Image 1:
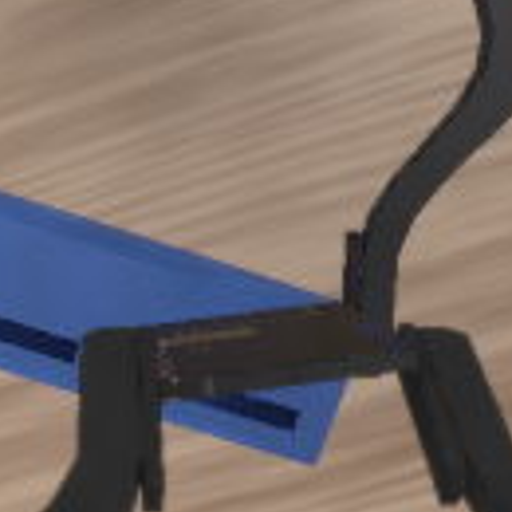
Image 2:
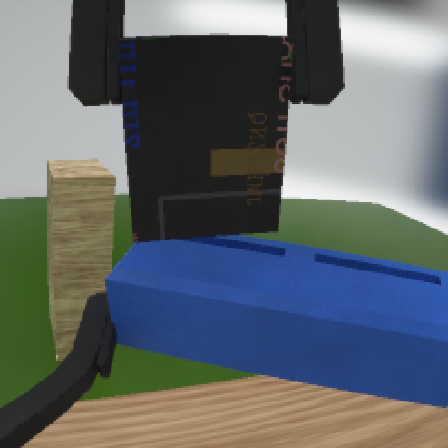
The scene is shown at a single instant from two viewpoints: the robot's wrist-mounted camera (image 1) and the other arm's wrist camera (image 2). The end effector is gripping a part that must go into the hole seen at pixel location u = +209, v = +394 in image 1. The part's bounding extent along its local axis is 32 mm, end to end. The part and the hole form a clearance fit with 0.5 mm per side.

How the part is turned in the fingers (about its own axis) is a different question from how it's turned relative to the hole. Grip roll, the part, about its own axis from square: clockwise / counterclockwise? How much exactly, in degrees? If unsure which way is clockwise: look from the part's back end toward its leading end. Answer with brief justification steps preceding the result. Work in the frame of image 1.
Across its leading end, its midline runs from (147, 333) to (340, 309)
Square in the fingers, that would run from (146, 321) to (341, 321)
So it's rolled about 7° counterclockwise
Final answer: Counterclockwise, 7 degrees
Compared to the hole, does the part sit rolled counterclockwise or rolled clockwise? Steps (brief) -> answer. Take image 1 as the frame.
Across its leading end, its midline runs from (147, 333) to (340, 309)
Matched to the hole, that would run from (151, 290) to (335, 350)
So it's rolled about 25° counterclockwise
Final answer: Counterclockwise
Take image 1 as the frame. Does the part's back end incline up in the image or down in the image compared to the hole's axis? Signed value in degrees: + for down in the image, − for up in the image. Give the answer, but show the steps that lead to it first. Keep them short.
Leading end at (245, 321)
30 mm back along its center line: (288, 371)
If it were straight, that would be at (286, 378)
The difference has a component of 7.8 px up in the image
At about 10.56 px/mm, that's 7.8 / 10.56 = 0.7 mm
Its back end leans asin(0.7 / 30) = 1° that way, so its leading end points down in the image
Final answer: -1
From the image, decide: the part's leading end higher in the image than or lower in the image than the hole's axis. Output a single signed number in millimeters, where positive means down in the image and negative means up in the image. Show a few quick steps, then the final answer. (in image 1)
Leading end at (245, 321), hole at (209, 394)
Gap along the axis ≈ 8.0 mm
Pushed straight in, it lands at (237, 310)
Its miss has a component of 84.7 px up in the image
Scale that way ≈ 7.5 px/mm
Offset = 84.7 / 7.5 = 11.3 mm
Final answer: -11.3
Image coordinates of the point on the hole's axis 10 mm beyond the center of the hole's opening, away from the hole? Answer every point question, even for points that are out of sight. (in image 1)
(216, 415)
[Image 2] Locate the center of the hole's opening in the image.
(222, 242)
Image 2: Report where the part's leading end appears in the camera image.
(206, 234)
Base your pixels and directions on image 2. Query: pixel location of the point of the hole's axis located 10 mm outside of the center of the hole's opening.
(223, 195)
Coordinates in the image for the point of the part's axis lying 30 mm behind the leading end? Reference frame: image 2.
(207, 48)
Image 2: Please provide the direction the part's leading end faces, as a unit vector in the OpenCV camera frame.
[0.00, 0.78, 0.63]
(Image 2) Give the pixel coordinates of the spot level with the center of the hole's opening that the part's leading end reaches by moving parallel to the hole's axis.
(206, 274)
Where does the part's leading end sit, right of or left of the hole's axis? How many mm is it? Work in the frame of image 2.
Left, 2.8 mm
